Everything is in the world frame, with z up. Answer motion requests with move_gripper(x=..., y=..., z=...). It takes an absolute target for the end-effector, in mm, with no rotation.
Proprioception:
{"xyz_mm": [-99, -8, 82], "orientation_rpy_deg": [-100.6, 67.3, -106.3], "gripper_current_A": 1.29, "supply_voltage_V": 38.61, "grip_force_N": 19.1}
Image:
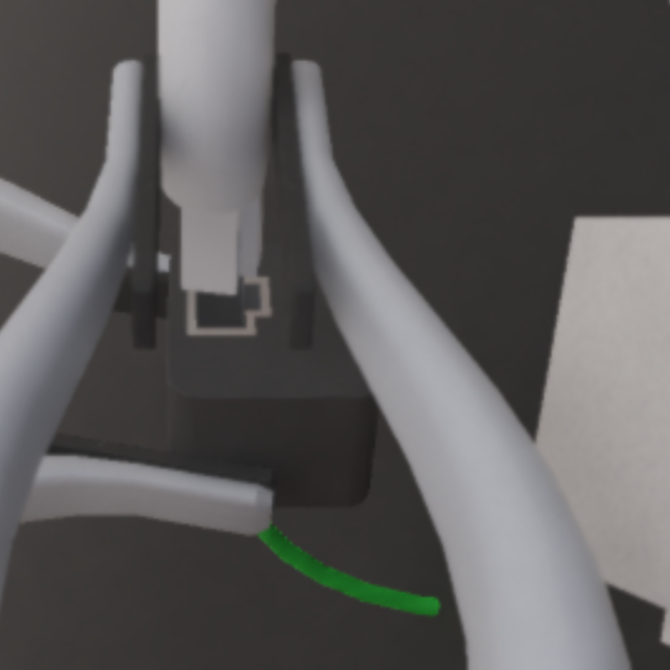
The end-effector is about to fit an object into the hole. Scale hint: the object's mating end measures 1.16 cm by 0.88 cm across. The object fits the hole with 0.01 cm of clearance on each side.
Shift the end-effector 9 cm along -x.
move_gripper(x=-189, y=-8, z=82)
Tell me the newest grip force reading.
19.1 N
